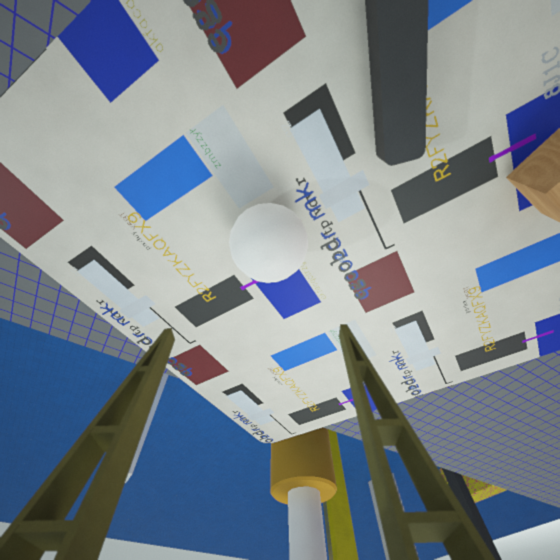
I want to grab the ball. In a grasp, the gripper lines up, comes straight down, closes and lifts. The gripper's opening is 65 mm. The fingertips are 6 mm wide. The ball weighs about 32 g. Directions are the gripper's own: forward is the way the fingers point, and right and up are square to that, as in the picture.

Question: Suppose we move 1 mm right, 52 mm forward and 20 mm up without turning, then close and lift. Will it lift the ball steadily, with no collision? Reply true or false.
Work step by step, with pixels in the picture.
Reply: Open fingertips: (196, 230) and (326, 227)
Their height above the table: 46 mm
Way in: clear.
Between the pads: nothing. They close 6 mm short of it.
Answer: false

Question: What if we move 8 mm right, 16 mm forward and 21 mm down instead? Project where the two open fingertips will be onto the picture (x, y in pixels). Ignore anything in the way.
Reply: (209, 341) and (345, 337)

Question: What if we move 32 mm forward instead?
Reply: (192, 286) and (327, 283)
